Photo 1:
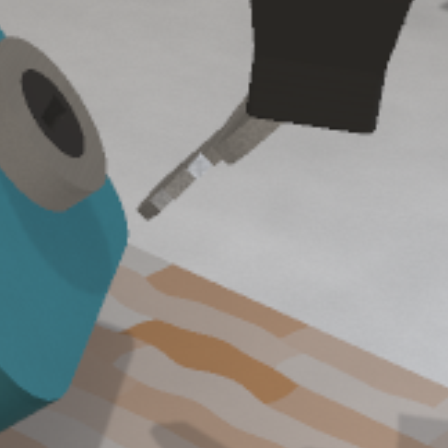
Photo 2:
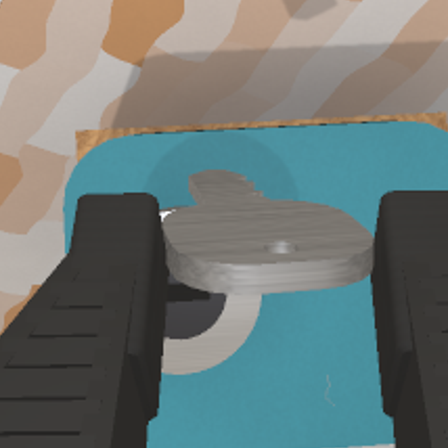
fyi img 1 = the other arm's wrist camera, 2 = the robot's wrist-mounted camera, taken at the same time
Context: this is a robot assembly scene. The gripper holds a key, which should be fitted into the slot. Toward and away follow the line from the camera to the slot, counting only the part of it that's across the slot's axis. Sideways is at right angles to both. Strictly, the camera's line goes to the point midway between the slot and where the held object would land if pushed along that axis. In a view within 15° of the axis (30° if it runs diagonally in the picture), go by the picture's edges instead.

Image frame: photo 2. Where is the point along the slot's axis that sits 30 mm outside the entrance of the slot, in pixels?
(167, 339)
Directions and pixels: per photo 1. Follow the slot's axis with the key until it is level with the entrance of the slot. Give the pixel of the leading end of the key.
(117, 227)
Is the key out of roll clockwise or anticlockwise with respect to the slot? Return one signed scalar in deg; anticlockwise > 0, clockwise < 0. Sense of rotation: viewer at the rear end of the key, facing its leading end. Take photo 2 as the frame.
-3
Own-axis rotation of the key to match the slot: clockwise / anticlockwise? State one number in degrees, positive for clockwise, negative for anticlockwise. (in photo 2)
-3
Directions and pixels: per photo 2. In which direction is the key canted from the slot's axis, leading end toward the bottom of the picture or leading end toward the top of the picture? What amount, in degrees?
11° up
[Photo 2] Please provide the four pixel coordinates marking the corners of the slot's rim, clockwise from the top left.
(148, 285), (209, 281), (210, 299), (149, 303)
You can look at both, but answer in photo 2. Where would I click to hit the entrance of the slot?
(179, 292)
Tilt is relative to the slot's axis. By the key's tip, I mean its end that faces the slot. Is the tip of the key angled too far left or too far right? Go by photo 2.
Too far left
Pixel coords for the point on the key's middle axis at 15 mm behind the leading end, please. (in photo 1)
(209, 154)
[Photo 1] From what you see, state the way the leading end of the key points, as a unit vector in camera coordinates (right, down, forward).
[-0.63, 0.42, 0.66]
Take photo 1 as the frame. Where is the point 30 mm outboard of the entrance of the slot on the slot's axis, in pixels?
(217, 4)
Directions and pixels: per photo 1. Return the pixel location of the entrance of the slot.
(53, 113)
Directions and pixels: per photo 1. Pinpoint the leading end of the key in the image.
(144, 211)
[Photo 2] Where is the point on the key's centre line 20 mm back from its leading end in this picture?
(243, 214)
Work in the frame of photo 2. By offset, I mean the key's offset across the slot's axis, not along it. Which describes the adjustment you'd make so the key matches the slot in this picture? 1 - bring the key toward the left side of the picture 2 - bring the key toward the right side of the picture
1
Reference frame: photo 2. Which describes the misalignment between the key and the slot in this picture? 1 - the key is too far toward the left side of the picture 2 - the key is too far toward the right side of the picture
2
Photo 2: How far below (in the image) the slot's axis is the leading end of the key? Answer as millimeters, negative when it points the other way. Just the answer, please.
-18.5
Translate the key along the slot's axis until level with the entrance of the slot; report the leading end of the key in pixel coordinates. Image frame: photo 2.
(214, 174)
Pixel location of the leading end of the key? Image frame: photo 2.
(214, 177)
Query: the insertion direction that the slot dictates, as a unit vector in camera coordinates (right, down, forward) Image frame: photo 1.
[-0.80, 0.41, 0.44]
